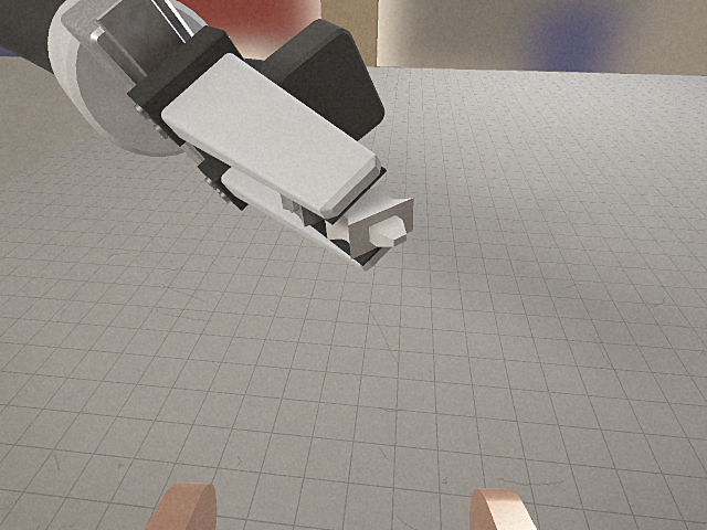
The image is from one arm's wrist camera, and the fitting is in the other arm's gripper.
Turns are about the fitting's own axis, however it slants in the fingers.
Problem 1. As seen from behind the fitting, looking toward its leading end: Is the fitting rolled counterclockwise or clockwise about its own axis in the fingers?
Counterclockwise
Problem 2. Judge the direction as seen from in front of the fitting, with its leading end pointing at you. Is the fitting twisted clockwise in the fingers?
Yes
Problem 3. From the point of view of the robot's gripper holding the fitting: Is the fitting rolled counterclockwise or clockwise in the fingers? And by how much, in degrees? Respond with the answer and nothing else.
Counterclockwise, 26°
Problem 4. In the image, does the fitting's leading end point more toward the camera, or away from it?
Toward
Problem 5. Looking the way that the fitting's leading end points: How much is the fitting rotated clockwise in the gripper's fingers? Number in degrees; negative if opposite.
-26
